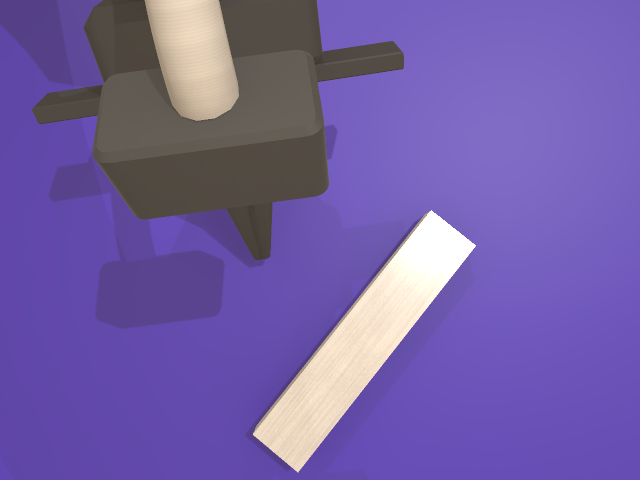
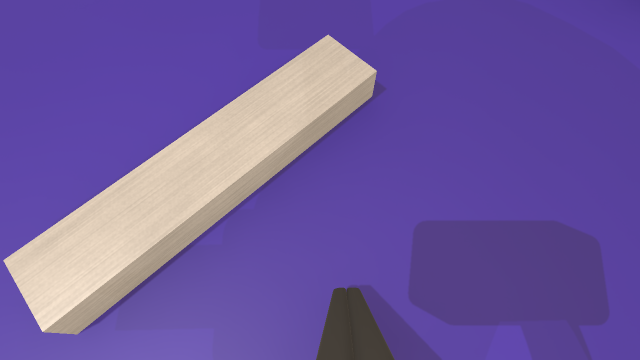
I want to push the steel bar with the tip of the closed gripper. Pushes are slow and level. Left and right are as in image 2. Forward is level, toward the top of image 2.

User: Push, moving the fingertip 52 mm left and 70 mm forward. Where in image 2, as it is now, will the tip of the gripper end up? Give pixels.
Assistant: [196, 94]

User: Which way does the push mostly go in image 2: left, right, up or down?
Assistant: up

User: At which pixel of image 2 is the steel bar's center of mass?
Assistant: [219, 164]

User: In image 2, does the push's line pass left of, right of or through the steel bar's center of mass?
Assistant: Right of it

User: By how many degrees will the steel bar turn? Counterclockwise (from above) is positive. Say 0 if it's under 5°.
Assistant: 36
